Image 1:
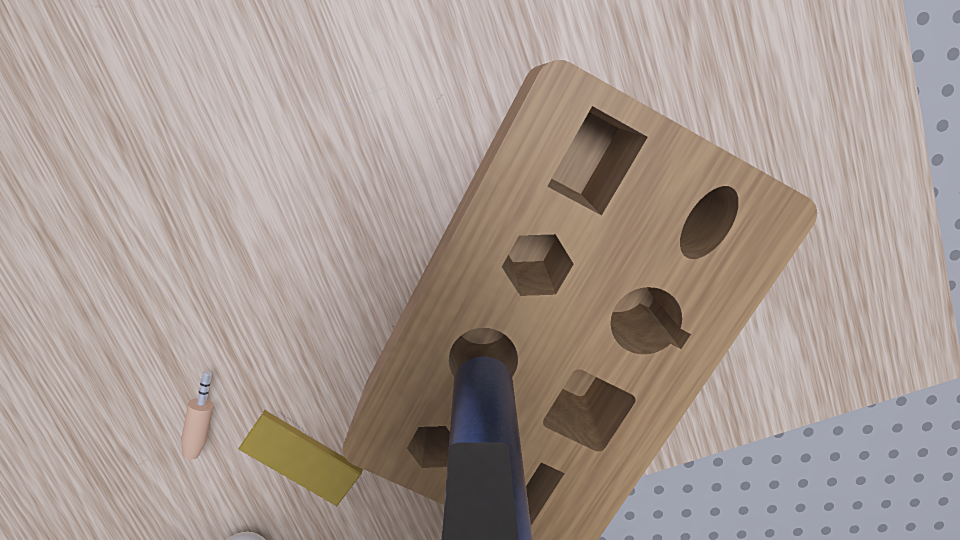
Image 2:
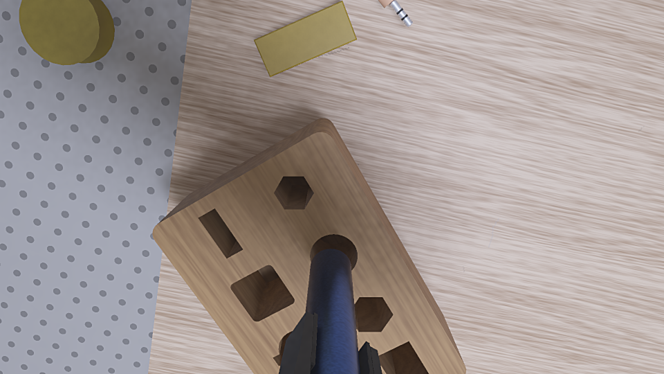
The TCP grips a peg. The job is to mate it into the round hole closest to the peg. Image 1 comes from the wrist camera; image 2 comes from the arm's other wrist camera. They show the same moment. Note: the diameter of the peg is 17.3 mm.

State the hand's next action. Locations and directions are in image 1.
Move the peg 1.6 mm towards the camera. Then slide it straight in.
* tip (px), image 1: [483, 383]
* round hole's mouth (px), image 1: [483, 360]
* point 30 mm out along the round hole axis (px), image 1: [484, 407]
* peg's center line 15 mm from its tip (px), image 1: [483, 408]
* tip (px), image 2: [330, 267]
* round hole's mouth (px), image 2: [333, 256]
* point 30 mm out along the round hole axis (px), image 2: [333, 290]
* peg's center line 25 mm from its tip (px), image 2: [330, 298]
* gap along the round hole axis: 13.0 mm
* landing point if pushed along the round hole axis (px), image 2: [330, 254]
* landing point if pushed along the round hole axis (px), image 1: [482, 365]
